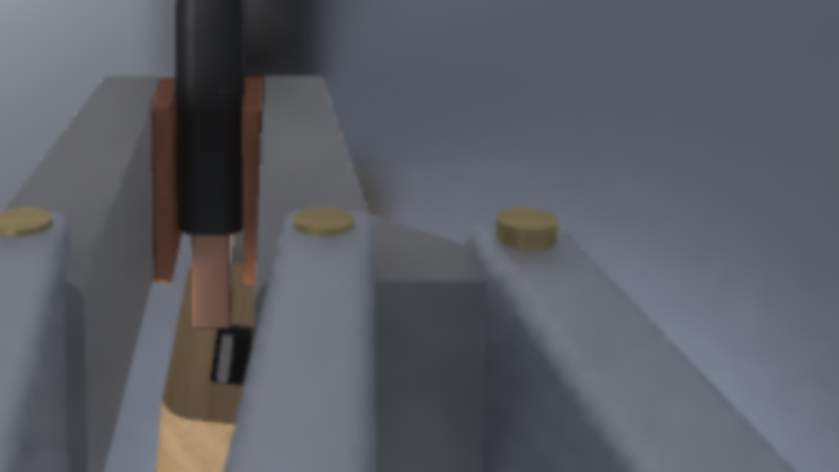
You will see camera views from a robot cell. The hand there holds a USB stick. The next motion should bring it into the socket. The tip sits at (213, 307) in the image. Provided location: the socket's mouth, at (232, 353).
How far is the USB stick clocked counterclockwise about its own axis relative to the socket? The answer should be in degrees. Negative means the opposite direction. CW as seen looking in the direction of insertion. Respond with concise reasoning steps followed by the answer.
Across its tip, its midline runs from (195, 307) to (232, 307)
Matched to the socket, that would run from (195, 306) to (232, 307)
So it's rolled about 2° counterclockwise
Answer: +2
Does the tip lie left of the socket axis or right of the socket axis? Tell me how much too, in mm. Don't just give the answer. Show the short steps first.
Tip at (213, 307), socket at (232, 353)
Gap along the axis ≈ 9.9 mm
Pushed straight in, it lands at (207, 375)
Its miss has a component of 23.1 px left
Scale that way ≈ 7.85 px/mm
Offset = 23.1 / 7.85 = 2.9 mm
Answer: Left, 2.9 mm
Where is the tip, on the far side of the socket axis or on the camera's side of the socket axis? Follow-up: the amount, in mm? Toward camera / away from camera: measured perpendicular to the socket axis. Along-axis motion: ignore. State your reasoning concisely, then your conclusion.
Tip at (213, 307), socket at (232, 353)
Gap along the axis ≈ 9.9 mm
Pushed straight in, it lands at (207, 375)
Its miss has a component of 24.1 px towards the camera
Scale that way ≈ 4.98 px/mm
Offset = 24.1 / 4.98 = 4.8 mm
Answer: Camera's side, 4.8 mm
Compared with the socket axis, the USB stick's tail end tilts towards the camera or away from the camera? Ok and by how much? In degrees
Away, 9°
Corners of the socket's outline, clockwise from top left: (217, 322), (254, 326), (248, 386), (209, 382)
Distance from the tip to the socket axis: 5.7 mm
